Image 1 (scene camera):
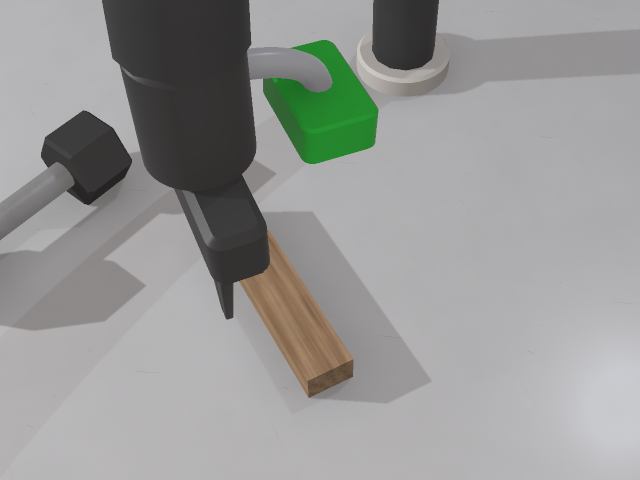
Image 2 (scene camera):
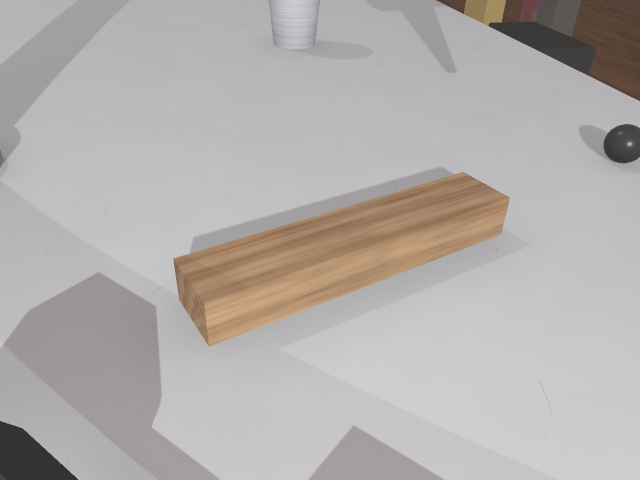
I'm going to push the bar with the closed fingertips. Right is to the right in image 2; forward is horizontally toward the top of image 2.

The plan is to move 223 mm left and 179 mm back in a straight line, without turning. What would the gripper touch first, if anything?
Nothing
